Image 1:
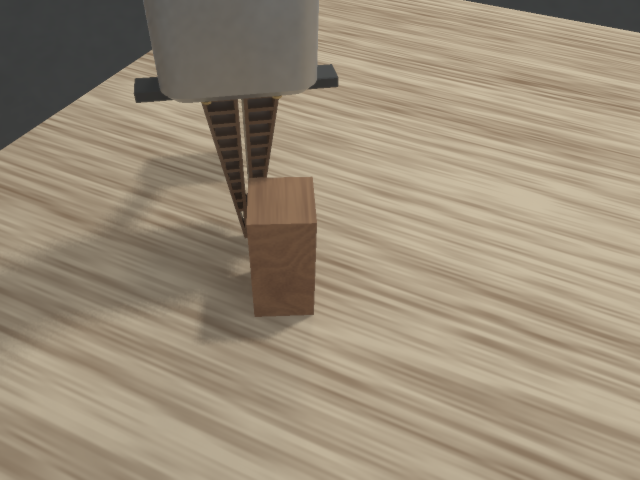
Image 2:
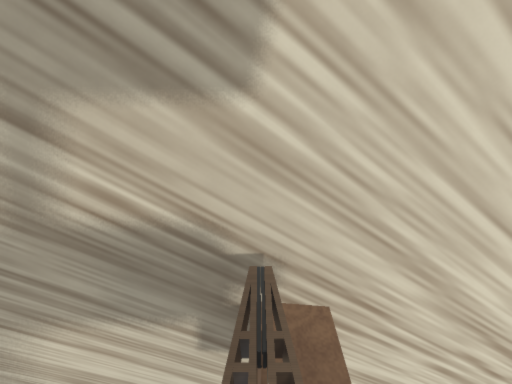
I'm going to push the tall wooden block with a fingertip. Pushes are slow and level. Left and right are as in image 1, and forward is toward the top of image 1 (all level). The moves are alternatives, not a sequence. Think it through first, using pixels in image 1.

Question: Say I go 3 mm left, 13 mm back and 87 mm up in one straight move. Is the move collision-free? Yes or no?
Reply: Path of the gripper's tip: (250, 232) to (231, 127)
Height above the table: 7 mm to 94 mm
Nothing is in the way.
Answer: Yes

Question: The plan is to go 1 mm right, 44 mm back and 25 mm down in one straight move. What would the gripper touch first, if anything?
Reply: Path of the gripper's tip: (250, 232) to (248, 309)
Height above the table: 7 mm to -18 mm
After 13 mm, a finger hits the table at (252, 257).
Answer: The table
